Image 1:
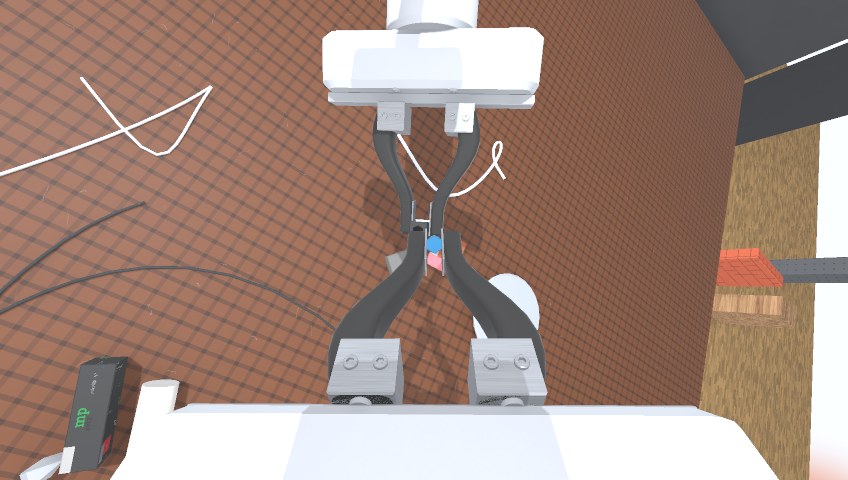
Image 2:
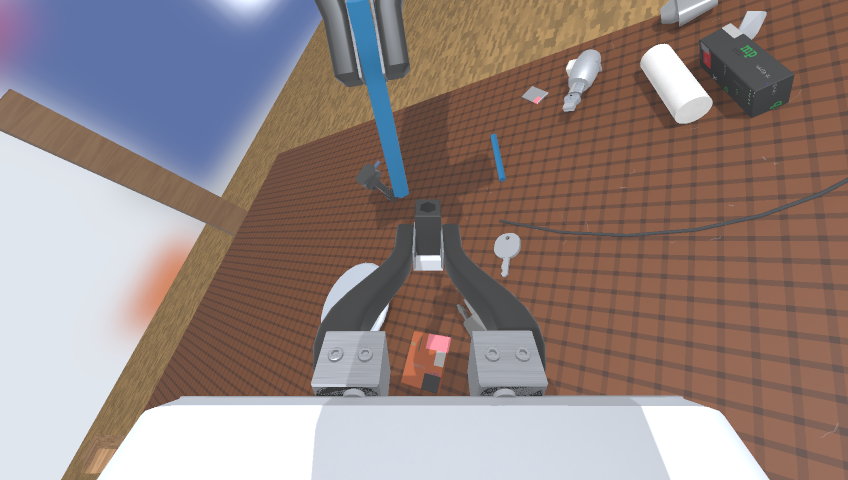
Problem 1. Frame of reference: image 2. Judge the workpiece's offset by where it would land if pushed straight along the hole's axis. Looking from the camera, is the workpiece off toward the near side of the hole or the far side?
Far side
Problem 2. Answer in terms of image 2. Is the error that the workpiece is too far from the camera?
Yes
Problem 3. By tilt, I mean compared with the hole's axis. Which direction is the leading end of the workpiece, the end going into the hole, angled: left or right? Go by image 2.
right
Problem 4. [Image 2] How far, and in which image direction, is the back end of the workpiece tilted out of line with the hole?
7° to the left
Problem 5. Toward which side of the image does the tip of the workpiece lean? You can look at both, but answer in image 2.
Right
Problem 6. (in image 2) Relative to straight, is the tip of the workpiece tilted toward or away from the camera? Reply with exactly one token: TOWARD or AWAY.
AWAY
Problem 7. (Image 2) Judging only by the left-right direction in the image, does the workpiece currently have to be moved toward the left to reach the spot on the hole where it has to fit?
No
